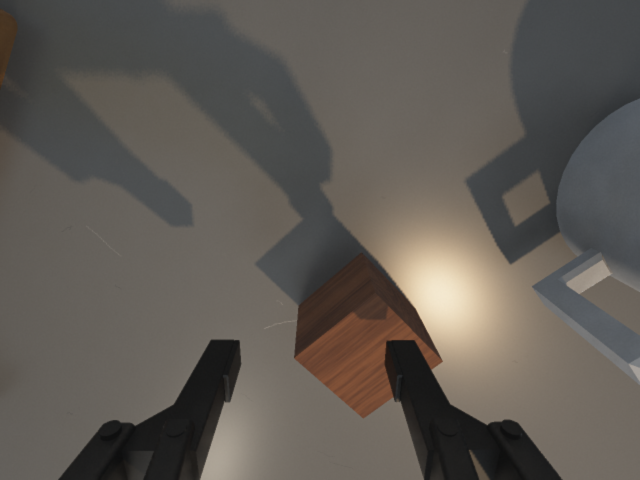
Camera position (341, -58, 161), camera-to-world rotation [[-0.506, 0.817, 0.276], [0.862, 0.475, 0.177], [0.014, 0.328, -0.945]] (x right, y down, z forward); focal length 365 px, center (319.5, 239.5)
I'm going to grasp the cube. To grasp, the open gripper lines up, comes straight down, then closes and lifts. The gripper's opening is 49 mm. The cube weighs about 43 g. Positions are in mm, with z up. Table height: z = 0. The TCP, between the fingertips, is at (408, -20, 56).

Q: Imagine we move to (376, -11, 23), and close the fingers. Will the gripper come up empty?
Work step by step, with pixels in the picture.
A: Open fingertips: (310, 253) and (430, 254)
Their height above the table: 23 mm
Way in: clear.
Between the pads: nothing. They close 3 mm to the side of it.
Answer: Yes

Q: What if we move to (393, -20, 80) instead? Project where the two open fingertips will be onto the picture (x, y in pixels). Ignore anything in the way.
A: (247, 367) and (431, 367)

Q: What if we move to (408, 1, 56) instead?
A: (295, 377) and (435, 377)
